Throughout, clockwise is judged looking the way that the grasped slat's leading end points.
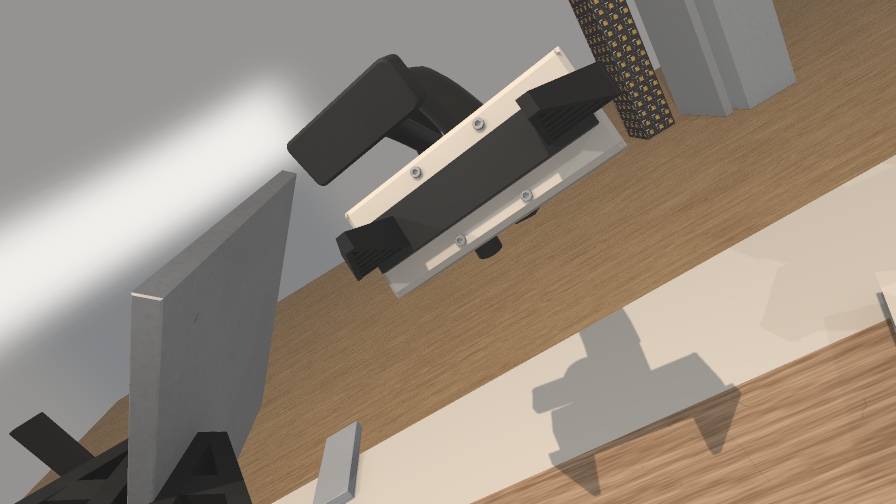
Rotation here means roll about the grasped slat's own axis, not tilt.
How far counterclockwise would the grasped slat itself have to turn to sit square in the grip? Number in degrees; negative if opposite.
14
